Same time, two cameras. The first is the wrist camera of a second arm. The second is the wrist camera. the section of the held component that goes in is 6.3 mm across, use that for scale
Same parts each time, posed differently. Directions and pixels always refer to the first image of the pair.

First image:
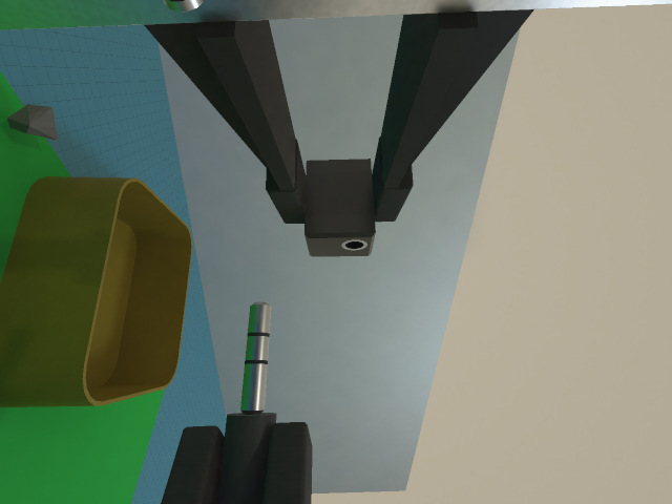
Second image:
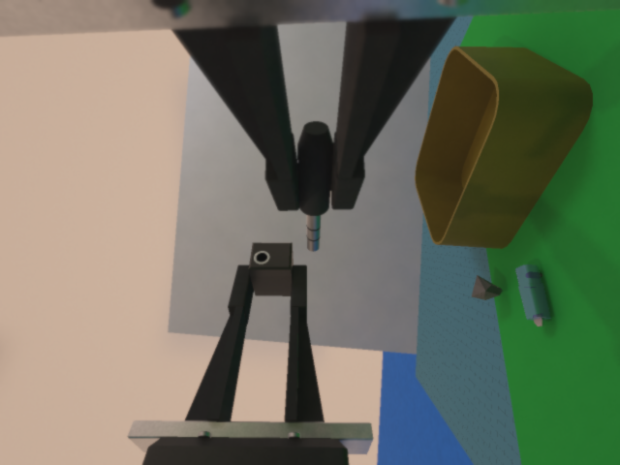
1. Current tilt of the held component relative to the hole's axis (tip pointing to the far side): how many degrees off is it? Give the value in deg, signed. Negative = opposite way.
0
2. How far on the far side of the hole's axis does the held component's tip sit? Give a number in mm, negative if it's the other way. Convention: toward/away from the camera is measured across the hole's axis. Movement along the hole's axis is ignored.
-7.9
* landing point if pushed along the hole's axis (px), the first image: (266,233)
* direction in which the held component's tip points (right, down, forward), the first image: [-0.01, -0.92, 0.40]

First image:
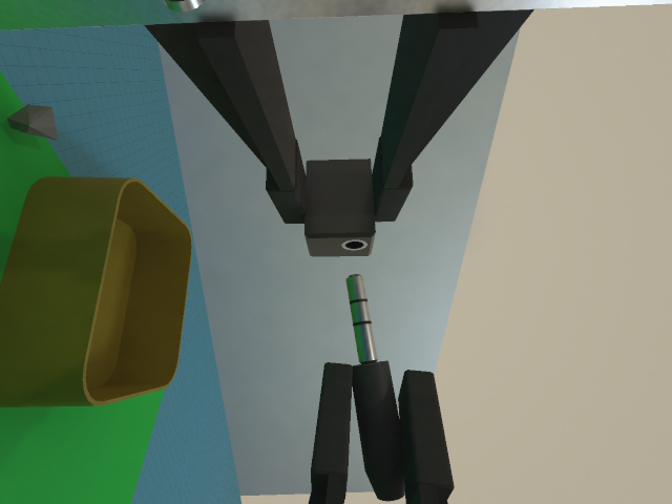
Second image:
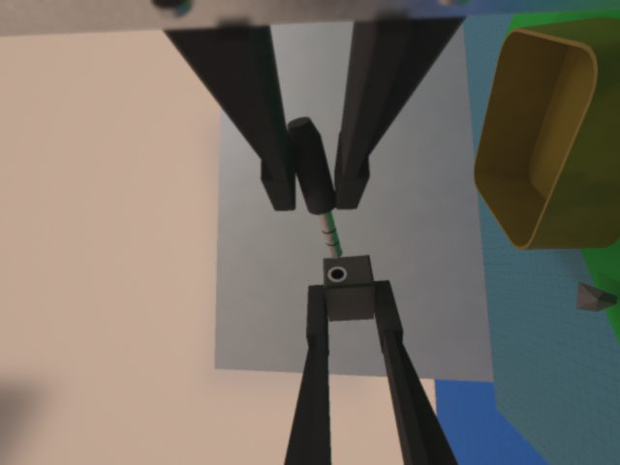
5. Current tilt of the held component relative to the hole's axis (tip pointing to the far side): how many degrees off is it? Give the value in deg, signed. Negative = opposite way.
-6
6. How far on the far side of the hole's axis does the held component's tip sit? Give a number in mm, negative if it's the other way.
3.5
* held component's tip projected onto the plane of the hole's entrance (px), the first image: (353,249)
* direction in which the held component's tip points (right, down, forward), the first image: [-0.14, -0.94, 0.32]

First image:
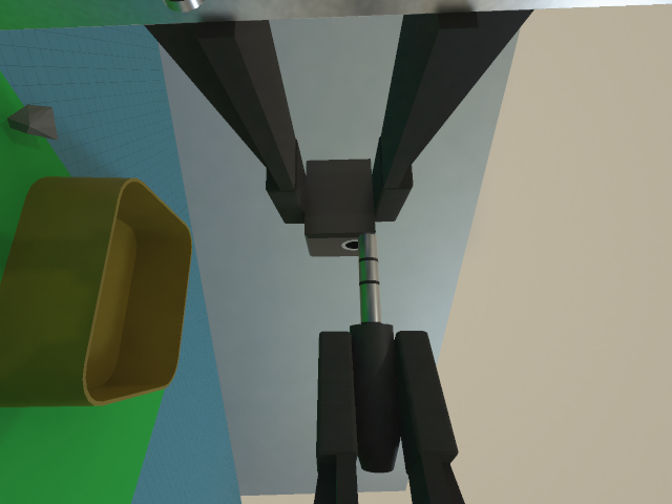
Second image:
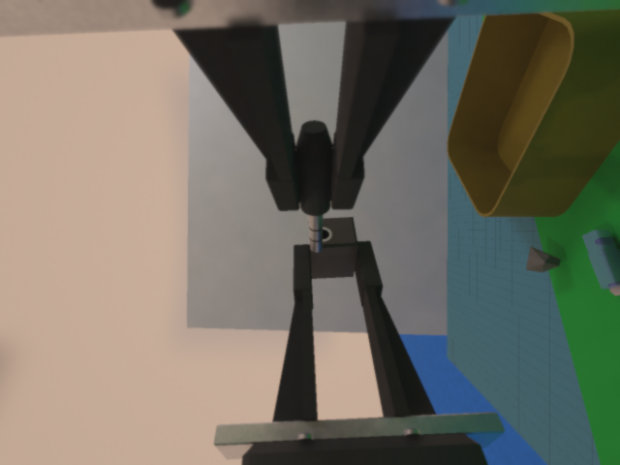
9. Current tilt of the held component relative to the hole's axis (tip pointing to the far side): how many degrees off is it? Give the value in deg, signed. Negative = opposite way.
-3
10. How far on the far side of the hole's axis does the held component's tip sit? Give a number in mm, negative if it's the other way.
-8.7
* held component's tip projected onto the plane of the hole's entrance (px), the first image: (367,234)
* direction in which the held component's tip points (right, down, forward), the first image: [0.00, -0.94, 0.35]
